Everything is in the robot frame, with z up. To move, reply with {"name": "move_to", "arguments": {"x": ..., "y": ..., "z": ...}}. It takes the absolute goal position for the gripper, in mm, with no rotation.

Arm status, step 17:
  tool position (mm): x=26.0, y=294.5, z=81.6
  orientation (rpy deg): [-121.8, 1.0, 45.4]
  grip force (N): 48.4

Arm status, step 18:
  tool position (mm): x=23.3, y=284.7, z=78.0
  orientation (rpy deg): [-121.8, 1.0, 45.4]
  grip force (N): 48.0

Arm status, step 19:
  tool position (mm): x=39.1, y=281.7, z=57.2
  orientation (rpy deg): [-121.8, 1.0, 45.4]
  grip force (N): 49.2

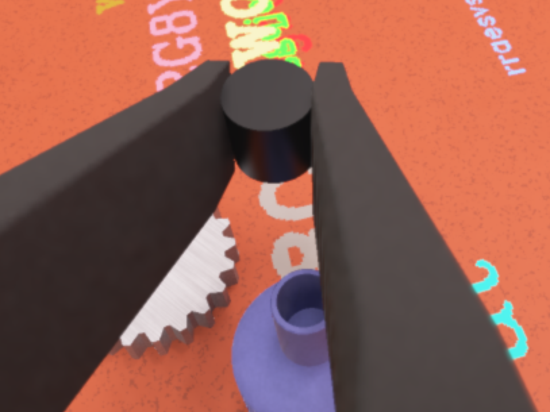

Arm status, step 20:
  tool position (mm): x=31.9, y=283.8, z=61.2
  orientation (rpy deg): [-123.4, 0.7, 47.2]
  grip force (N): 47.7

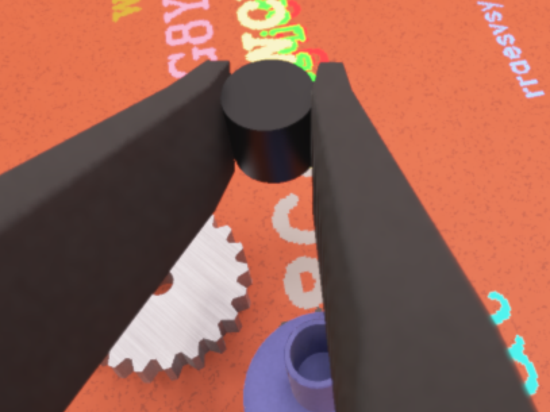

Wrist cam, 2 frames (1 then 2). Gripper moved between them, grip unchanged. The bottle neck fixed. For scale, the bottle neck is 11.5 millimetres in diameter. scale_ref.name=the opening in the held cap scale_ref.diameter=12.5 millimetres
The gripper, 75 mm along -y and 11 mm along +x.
{"name": "move_to", "arguments": {"x": 42.9, "y": 208.8, "z": 61.2}}
